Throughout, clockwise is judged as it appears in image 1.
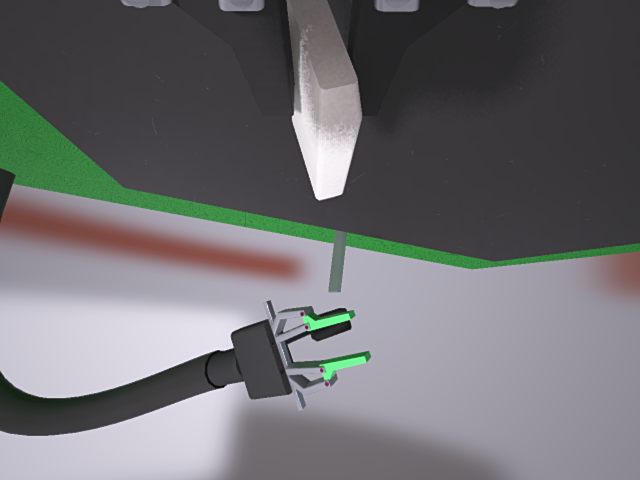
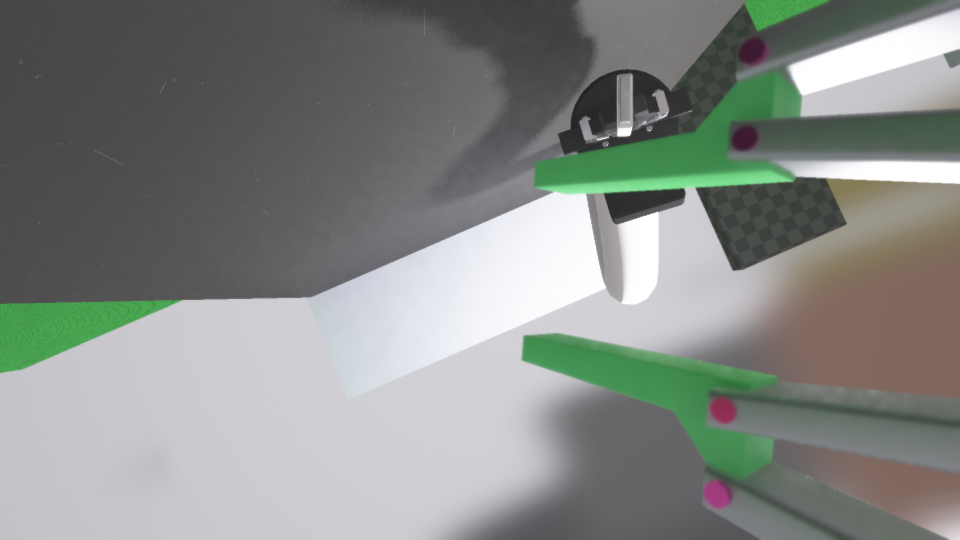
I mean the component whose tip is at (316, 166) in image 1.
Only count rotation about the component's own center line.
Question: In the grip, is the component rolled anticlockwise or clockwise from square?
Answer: anticlockwise
